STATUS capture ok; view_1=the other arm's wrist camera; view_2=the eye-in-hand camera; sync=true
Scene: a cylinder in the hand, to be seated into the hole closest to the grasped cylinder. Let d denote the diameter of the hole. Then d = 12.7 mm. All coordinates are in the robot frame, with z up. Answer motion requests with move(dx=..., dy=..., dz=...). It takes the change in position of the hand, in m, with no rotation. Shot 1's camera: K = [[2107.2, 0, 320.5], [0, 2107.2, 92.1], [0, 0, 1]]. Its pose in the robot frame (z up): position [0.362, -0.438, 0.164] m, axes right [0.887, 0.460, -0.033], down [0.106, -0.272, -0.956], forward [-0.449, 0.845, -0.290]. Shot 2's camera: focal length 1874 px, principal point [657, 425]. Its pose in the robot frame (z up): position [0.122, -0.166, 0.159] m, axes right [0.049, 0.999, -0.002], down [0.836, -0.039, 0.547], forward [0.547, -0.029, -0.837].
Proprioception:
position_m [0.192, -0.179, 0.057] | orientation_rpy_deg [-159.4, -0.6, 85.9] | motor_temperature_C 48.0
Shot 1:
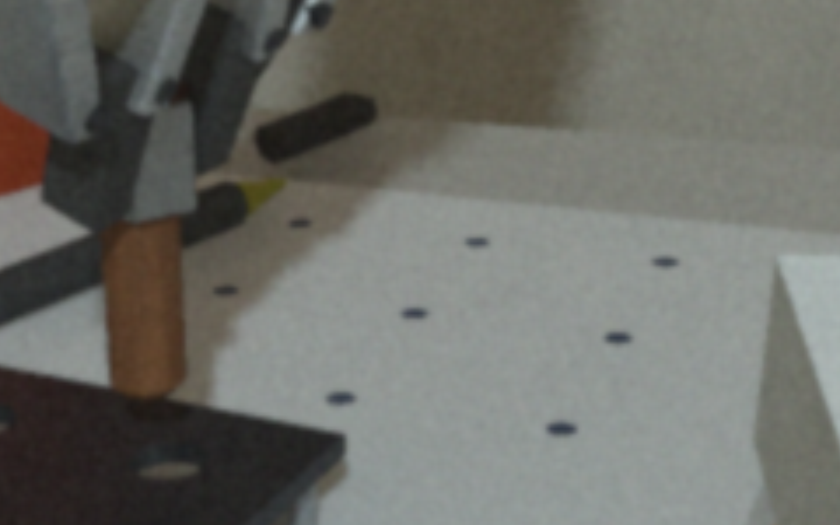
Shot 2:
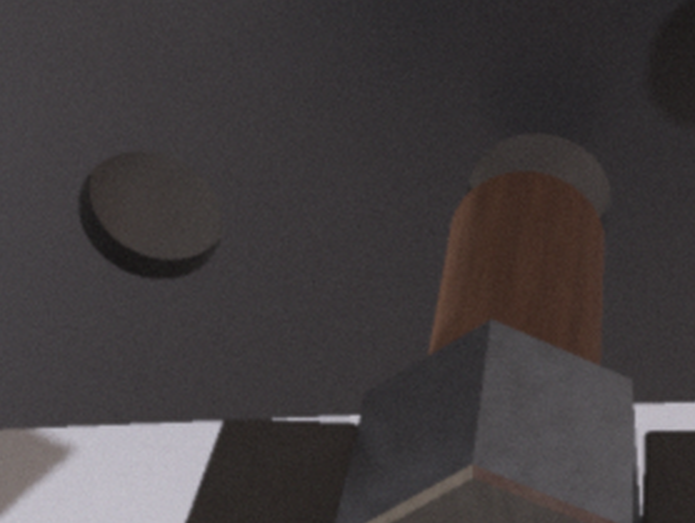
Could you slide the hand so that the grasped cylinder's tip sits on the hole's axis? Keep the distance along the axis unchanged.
move(dx=0.003, dy=0.000, dz=0.000)
